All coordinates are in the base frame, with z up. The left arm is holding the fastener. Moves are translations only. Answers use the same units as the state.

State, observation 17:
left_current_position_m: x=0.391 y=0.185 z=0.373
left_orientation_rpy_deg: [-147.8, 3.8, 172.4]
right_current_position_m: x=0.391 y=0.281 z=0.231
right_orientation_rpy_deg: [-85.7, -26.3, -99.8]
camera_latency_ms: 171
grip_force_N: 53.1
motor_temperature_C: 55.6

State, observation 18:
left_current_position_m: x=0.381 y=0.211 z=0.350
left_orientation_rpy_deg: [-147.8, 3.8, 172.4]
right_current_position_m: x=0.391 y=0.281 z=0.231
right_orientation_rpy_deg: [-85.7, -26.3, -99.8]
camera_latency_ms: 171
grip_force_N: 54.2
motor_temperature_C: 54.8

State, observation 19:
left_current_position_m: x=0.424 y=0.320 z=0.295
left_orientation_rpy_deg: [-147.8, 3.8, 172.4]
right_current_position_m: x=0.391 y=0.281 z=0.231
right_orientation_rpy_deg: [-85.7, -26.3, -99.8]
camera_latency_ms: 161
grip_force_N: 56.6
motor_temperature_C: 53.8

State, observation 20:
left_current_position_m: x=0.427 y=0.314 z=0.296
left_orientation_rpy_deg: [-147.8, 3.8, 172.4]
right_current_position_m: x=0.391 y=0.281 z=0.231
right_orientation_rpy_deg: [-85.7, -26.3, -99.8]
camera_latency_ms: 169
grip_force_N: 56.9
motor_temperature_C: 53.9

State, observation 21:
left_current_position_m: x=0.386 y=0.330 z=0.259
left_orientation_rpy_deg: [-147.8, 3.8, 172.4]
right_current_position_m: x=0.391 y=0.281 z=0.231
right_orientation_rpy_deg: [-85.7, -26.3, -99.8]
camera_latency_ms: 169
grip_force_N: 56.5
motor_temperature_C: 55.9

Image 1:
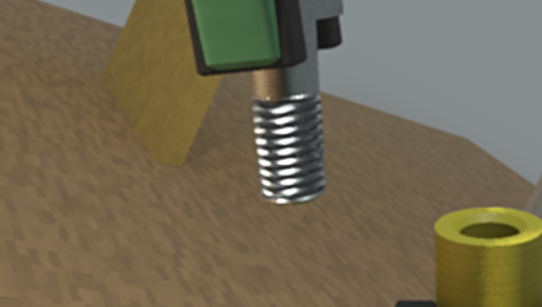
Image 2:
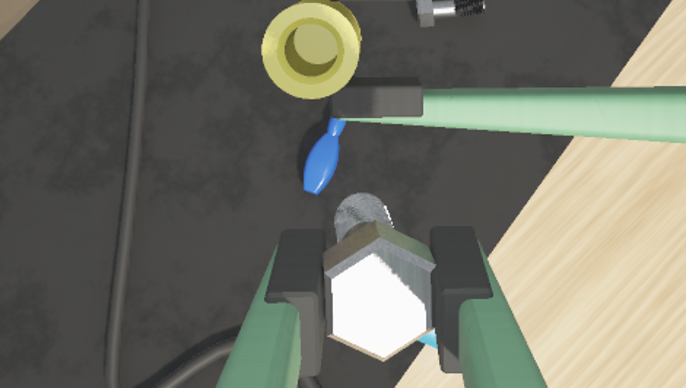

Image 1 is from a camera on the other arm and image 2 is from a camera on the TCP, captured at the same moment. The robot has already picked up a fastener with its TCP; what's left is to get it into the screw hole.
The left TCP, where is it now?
x=0.386 y=0.330 z=0.259

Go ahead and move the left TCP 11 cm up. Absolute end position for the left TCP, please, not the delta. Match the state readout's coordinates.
x=0.386 y=0.330 z=0.369
